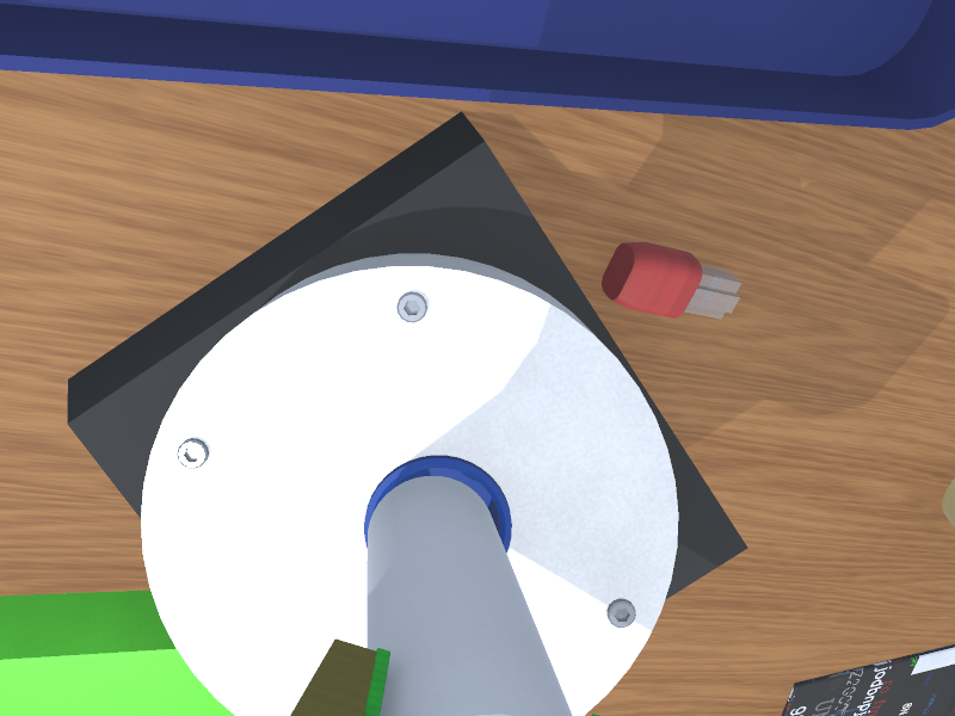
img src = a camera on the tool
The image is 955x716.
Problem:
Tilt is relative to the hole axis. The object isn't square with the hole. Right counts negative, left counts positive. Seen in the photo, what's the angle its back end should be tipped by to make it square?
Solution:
4.0°

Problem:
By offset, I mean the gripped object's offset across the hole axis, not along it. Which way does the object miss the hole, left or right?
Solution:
left

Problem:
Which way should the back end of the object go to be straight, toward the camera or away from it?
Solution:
Away from the camera, by 2.4°.

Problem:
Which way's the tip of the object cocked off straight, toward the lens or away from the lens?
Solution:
Away

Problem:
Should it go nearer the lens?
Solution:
No

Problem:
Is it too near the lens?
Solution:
Yes
